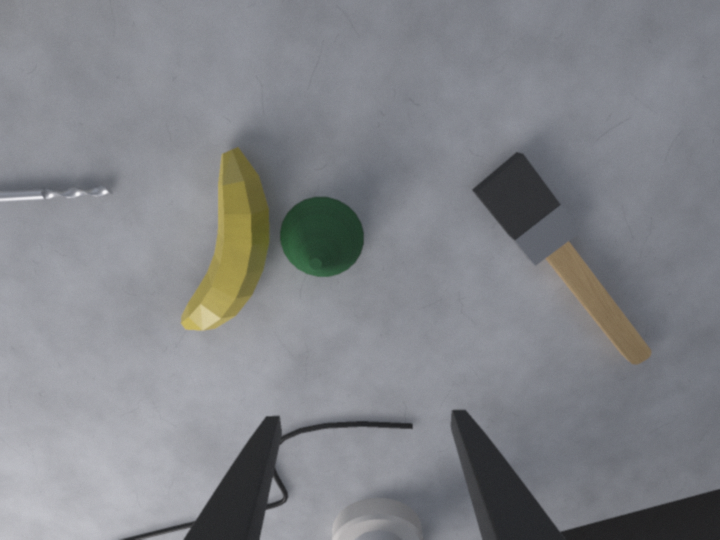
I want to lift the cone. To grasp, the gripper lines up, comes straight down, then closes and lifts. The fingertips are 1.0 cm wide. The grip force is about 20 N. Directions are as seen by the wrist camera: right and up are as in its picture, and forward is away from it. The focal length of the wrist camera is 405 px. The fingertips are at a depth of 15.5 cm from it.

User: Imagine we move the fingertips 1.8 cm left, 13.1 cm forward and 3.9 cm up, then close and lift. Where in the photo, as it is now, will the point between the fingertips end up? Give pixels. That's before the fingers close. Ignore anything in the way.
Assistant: [337, 296]

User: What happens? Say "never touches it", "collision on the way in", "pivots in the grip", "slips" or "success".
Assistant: never touches it

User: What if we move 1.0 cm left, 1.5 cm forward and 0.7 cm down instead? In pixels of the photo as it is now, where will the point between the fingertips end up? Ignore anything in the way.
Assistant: [341, 424]

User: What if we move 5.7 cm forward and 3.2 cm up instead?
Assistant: [364, 318]
